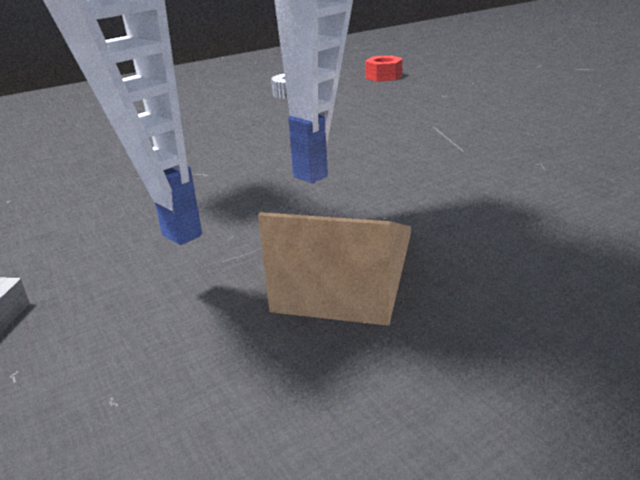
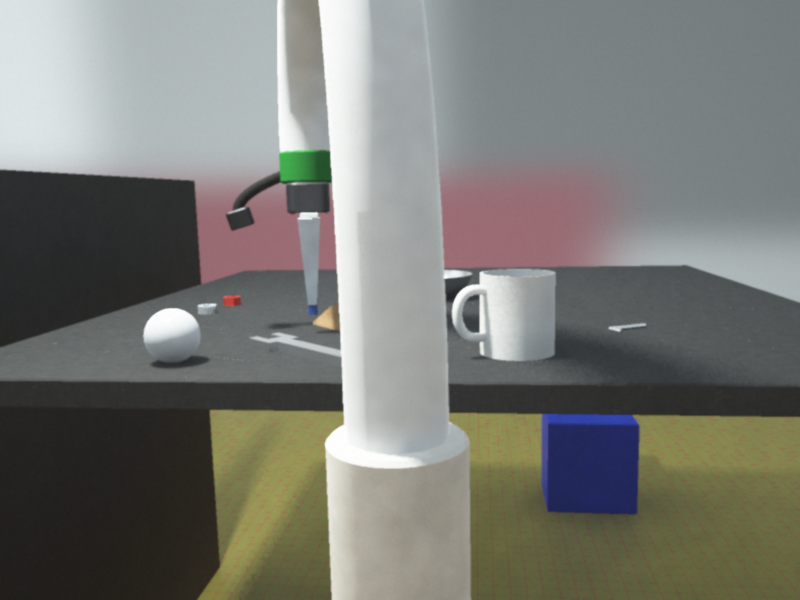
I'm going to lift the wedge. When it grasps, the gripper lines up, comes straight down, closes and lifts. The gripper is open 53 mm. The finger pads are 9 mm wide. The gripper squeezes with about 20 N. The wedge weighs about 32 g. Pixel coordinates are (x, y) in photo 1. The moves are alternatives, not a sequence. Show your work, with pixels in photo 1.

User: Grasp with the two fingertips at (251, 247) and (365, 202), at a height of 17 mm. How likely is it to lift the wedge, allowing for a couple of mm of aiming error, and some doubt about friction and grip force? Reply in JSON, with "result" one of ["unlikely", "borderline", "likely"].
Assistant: Way in: clear.
The fingers overlap it by 11 mm from their tips.
They meet a corner or a slope.
That's too steep for friction to hold.
Answer: {"result": "unlikely"}

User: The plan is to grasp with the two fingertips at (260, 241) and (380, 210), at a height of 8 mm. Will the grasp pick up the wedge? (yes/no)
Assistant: Way in: clear.
The fingers overlap it by 9 mm from their tips.
They meet a corner or a slope.
That's too steep for friction to hold.
Answer: no
